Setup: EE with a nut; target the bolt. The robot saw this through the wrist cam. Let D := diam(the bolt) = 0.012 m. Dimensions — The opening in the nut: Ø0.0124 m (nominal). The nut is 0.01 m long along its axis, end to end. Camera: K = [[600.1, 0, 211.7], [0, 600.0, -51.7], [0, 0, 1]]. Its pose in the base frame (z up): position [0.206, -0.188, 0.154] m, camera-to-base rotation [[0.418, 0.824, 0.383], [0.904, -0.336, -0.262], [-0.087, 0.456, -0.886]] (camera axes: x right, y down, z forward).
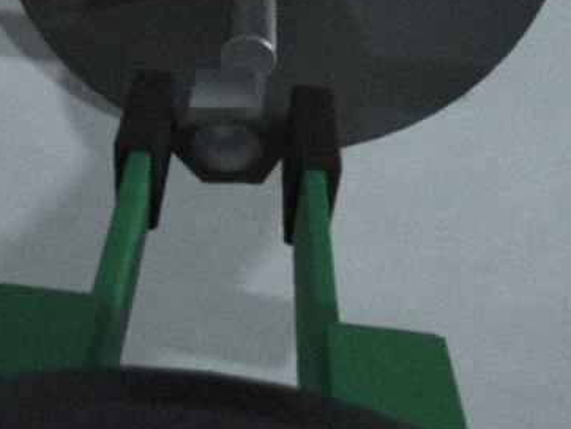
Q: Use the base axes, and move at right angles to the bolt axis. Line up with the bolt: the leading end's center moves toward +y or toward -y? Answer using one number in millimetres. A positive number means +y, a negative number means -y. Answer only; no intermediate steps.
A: 4
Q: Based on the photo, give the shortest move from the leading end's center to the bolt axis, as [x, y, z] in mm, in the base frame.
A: [-1.5, 3.6, 0.0]
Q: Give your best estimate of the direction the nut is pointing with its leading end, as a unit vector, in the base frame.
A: [-0.03, 0.05, -1.00]
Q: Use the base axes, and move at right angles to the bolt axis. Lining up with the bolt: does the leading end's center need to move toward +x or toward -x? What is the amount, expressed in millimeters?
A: -x, 1 mm
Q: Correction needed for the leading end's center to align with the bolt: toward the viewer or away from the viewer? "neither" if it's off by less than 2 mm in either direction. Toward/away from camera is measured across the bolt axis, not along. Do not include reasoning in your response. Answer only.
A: toward
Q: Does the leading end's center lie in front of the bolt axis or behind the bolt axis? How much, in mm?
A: behind, 3 mm
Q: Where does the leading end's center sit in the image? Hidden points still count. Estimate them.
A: (231,105)
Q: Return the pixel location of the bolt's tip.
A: (248,59)
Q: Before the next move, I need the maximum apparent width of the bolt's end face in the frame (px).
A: 56 px
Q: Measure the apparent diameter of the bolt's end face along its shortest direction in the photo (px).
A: 45 px
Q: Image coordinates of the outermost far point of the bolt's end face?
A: (246,81)
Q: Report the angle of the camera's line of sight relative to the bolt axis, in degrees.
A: 38°
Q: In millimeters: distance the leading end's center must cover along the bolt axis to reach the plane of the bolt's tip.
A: 11 mm
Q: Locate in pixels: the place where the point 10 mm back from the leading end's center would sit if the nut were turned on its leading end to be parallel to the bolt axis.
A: (228,144)
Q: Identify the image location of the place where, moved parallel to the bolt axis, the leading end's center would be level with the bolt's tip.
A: (234,70)
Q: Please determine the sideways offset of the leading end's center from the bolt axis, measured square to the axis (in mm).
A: 4 mm
